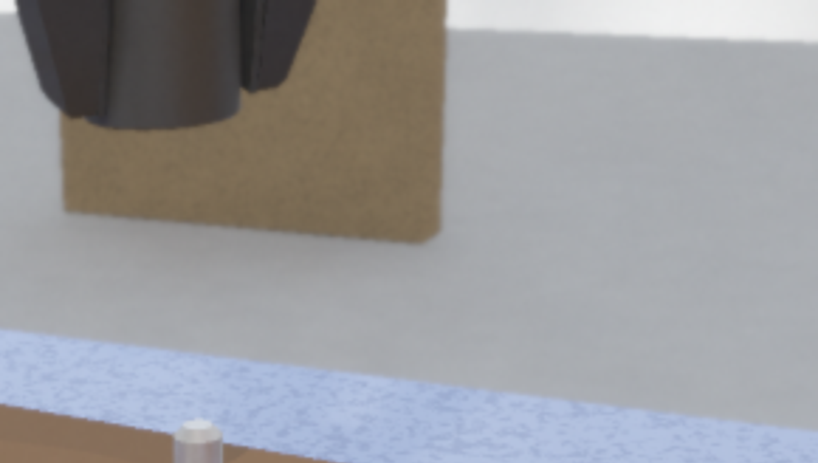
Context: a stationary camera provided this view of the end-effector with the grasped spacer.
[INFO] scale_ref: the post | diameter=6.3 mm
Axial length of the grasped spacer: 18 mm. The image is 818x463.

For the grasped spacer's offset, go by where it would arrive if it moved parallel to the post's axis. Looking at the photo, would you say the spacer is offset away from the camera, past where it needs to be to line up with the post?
Yes

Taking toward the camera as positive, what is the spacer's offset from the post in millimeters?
-7 mm

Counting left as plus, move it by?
-4 mm

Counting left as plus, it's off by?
4 mm
